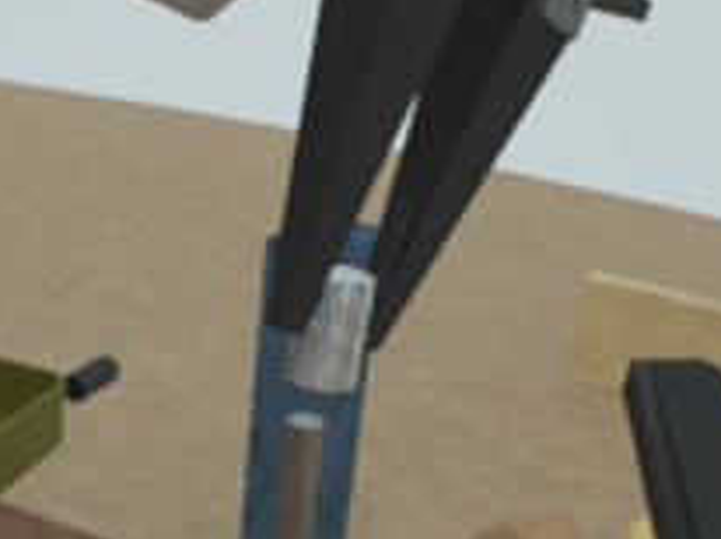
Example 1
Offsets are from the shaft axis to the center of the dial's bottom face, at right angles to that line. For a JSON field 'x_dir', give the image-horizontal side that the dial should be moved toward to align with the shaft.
left

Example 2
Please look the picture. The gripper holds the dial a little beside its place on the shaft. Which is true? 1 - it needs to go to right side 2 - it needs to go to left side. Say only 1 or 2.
2

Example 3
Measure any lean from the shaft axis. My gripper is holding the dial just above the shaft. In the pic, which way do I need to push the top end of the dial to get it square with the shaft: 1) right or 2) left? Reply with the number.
2

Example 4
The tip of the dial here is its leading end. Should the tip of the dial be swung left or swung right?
It should be swung right.

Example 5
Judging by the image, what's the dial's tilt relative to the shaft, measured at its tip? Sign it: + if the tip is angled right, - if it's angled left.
-4°

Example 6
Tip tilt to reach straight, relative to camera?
5° away from the camera.

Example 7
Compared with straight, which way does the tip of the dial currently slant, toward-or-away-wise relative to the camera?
Toward the camera
